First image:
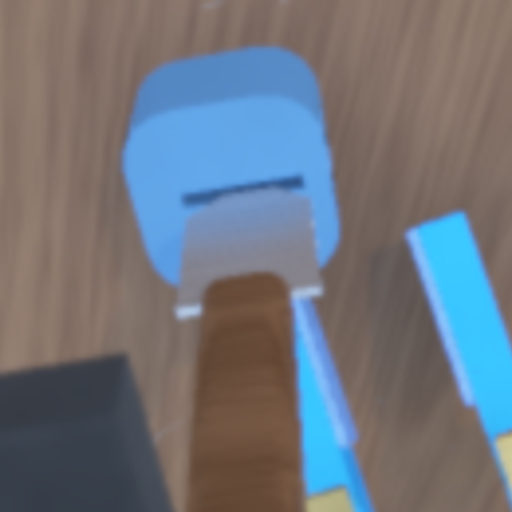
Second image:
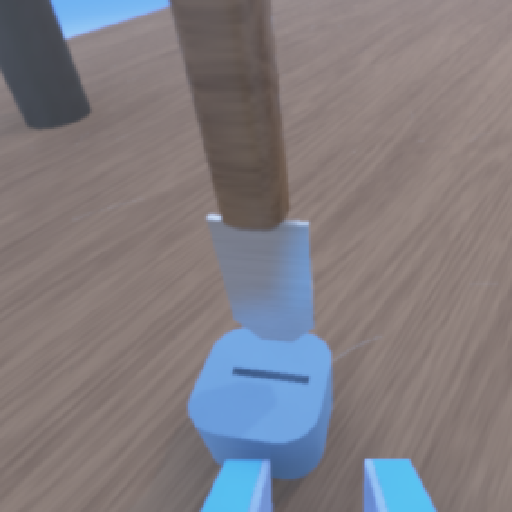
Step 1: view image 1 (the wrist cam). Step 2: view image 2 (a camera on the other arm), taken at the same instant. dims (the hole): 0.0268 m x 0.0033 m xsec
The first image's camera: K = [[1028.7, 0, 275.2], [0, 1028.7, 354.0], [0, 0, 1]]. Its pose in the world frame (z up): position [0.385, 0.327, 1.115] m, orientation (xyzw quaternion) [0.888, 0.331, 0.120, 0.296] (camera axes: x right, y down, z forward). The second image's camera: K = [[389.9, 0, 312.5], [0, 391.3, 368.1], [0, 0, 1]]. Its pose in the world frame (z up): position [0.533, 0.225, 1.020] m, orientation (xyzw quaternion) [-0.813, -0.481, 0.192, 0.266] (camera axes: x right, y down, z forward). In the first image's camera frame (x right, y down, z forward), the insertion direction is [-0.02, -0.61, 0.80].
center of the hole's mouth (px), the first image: (243, 191)
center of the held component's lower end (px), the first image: (248, 193)
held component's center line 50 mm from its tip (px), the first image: (248, 331)
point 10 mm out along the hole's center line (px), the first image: (242, 214)
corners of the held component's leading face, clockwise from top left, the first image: (223, 195), (273, 187), (274, 190), (224, 199)
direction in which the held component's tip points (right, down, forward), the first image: [-0.02, -0.58, 0.81]
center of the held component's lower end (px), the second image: (276, 339)
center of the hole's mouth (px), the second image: (270, 375)
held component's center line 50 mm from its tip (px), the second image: (251, 182)
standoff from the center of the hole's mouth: 12 mm
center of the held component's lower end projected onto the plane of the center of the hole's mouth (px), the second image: (281, 363)
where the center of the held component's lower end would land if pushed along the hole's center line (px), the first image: (249, 166)
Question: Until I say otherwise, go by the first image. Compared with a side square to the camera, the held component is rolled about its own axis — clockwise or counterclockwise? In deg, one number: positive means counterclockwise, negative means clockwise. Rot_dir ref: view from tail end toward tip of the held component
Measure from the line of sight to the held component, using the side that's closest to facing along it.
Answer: 11
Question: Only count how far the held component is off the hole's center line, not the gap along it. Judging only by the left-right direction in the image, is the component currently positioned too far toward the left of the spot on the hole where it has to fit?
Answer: No
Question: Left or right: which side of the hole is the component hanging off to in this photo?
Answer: right
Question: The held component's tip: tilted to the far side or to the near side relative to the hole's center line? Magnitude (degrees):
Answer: far side, 2 degrees
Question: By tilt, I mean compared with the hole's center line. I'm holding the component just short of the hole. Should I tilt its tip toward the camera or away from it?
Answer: Toward the camera.
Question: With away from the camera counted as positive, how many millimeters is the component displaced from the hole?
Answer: -6 mm
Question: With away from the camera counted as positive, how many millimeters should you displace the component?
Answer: 6 mm
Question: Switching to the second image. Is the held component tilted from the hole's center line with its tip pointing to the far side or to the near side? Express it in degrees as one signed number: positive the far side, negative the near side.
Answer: -1
